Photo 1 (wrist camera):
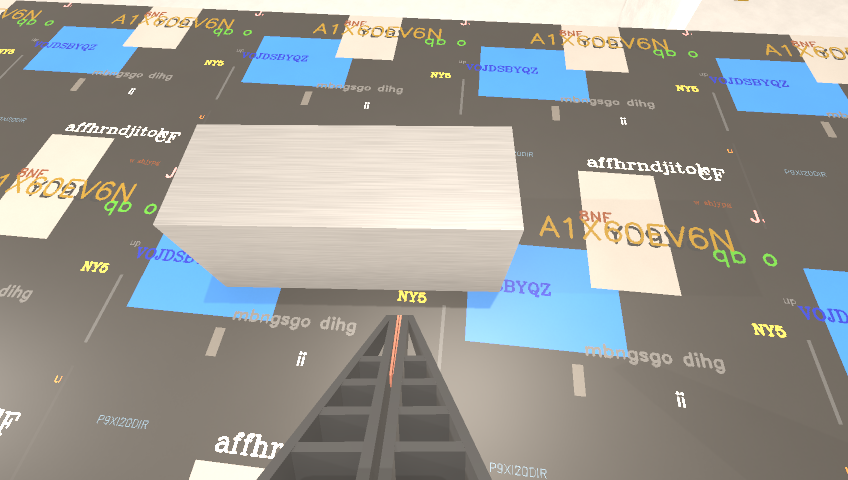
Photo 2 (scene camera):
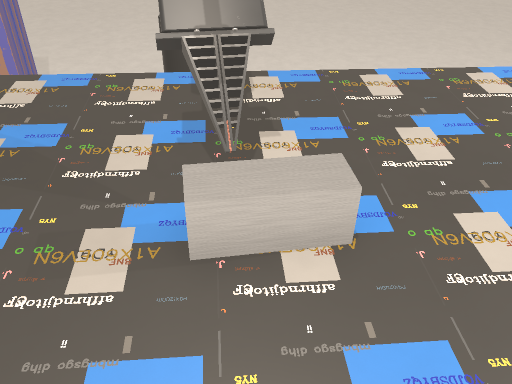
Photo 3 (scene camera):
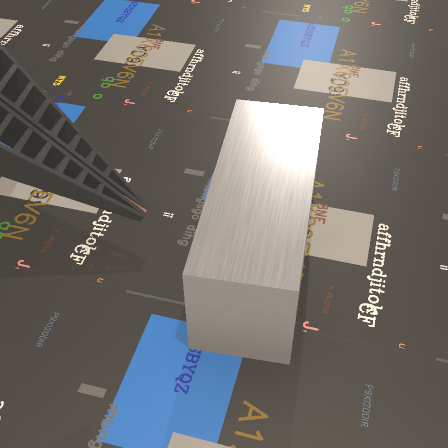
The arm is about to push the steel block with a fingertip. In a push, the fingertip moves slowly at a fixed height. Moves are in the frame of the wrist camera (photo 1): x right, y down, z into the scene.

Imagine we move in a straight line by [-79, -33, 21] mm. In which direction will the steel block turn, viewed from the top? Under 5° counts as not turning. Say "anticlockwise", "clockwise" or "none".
clockwise

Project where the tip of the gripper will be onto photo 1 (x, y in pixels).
[194, 221]

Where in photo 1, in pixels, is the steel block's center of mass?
[357, 213]

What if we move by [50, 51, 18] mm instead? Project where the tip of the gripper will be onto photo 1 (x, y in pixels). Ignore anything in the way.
[536, 446]

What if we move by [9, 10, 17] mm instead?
[426, 337]
